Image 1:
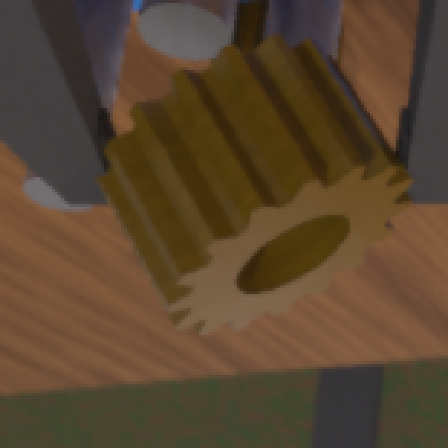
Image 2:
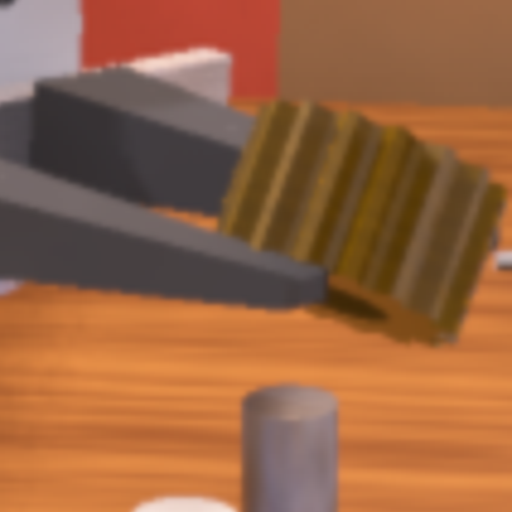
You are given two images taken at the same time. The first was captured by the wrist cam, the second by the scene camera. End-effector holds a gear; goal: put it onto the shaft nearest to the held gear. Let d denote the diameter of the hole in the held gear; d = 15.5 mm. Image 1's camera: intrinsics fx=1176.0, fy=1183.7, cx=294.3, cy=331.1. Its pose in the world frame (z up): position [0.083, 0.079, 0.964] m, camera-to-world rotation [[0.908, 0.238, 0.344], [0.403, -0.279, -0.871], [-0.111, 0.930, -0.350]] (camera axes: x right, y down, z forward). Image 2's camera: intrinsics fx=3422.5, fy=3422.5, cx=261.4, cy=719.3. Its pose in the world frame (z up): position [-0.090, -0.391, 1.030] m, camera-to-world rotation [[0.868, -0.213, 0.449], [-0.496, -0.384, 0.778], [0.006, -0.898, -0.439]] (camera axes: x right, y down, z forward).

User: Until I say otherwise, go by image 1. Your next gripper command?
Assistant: Tilt the gear's back end 34° to the left and 7° further from the camera, pivoting on its leading end. Shift the gear 6.2 mm to the left. Then slide it straight on.
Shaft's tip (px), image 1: x=184, y=32
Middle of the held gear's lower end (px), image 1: x=219, y=129
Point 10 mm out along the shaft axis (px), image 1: x=172, y=101
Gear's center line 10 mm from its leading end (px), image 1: x=256, y=193
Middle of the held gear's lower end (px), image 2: x=331, y=298
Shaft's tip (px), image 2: x=290, y=401
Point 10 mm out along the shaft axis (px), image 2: x=291, y=325
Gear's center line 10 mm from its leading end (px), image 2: x=358, y=223
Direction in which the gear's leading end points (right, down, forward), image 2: [-0.34, 0.94, -0.06]
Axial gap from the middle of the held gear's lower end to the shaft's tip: 12.3 mm
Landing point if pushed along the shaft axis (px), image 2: x=329, y=391
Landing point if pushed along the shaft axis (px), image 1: x=232, y=45
